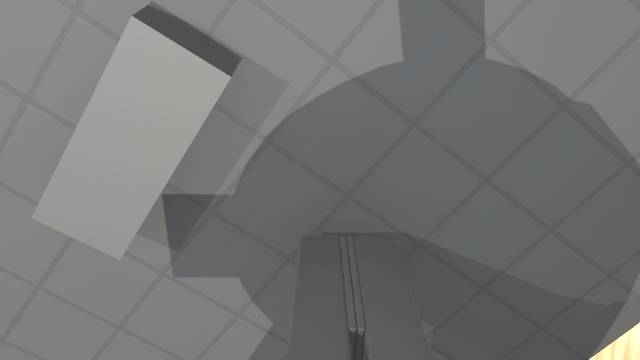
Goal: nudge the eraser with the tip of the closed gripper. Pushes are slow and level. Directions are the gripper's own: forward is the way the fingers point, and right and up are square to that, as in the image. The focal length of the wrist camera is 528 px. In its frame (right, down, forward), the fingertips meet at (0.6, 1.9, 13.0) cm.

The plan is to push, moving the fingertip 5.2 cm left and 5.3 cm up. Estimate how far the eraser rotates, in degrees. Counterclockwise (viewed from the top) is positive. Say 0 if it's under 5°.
54

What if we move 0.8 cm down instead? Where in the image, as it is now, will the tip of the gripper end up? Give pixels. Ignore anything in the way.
(343, 286)

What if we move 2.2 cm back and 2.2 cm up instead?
(357, 232)
